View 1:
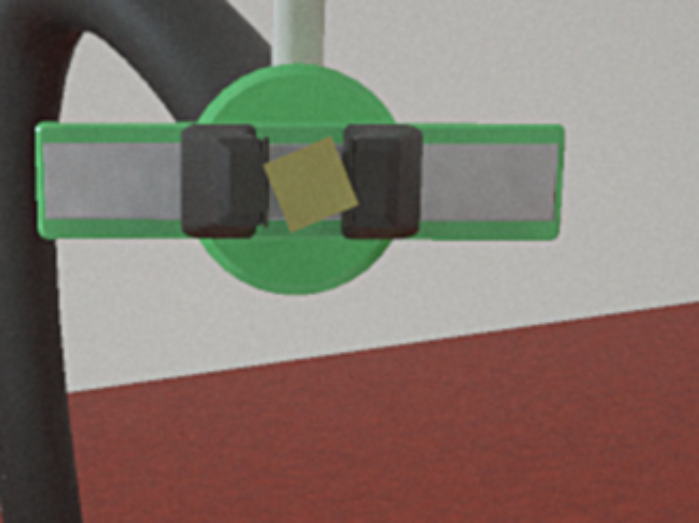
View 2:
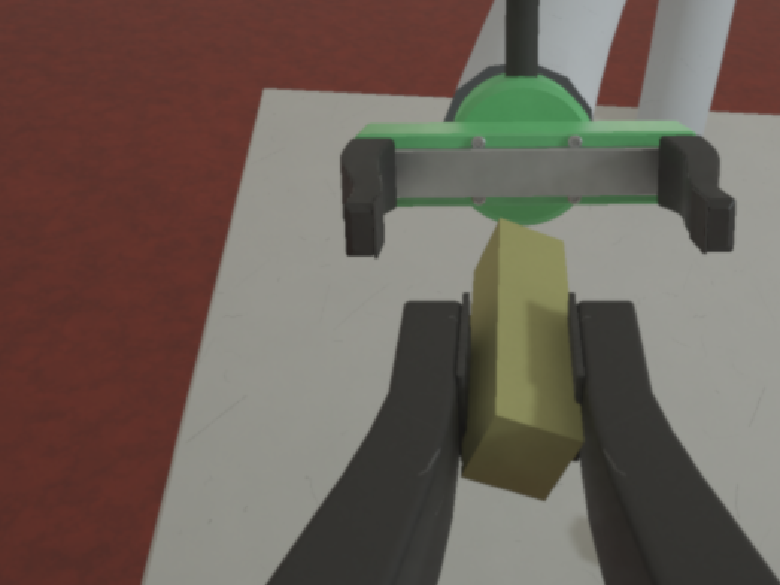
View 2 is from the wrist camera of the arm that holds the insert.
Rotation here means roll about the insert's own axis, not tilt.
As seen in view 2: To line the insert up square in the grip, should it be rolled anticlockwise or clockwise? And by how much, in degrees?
23° anticlockwise
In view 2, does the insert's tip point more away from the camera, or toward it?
Away
